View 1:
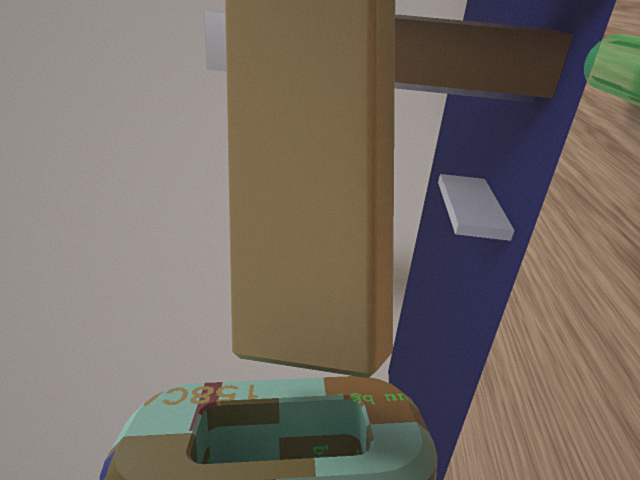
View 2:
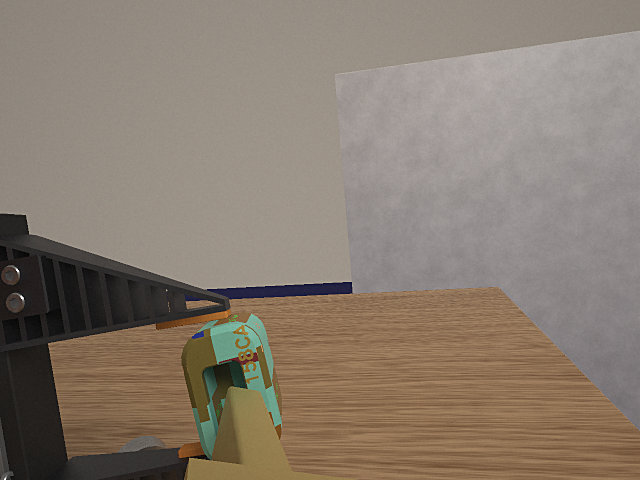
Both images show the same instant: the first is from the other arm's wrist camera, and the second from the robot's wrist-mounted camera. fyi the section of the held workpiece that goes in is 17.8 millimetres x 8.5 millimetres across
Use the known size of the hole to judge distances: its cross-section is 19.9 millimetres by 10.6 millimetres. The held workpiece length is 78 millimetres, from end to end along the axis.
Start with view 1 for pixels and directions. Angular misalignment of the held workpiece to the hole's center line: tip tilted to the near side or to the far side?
Near side

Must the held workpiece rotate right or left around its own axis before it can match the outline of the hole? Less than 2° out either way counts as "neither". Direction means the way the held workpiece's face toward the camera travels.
Right

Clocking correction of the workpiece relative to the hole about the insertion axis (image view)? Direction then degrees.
CCW 27 deg

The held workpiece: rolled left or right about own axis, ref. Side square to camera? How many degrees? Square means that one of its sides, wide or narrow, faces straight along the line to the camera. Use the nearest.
Left, 25°

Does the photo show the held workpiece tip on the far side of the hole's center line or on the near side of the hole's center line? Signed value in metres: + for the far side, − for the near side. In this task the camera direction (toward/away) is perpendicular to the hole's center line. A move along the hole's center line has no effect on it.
0.0021

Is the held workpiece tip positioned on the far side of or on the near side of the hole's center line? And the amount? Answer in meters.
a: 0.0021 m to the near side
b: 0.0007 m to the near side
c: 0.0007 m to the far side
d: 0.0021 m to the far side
d

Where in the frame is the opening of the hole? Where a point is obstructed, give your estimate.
[281, 425]

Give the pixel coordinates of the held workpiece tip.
[312, 358]

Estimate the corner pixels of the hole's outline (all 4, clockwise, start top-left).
[204, 403], [359, 395], [373, 451], [186, 462]

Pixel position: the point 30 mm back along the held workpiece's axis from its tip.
[310, 101]

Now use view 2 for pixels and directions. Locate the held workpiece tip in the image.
[236, 423]

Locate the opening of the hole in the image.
[228, 401]

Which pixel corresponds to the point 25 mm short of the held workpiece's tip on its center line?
[244, 467]

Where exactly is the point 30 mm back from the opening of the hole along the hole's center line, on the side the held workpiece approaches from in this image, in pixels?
[209, 450]

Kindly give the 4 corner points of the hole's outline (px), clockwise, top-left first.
[199, 370], [239, 359], [256, 432], [217, 443]

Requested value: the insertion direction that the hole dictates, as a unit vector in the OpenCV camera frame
[-0.08, 0.03, 1.00]

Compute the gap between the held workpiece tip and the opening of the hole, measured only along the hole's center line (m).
0.0074 m

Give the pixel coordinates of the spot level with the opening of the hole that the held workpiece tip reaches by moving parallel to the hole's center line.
[239, 413]

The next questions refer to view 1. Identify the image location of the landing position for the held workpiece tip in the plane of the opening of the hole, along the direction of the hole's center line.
[313, 413]
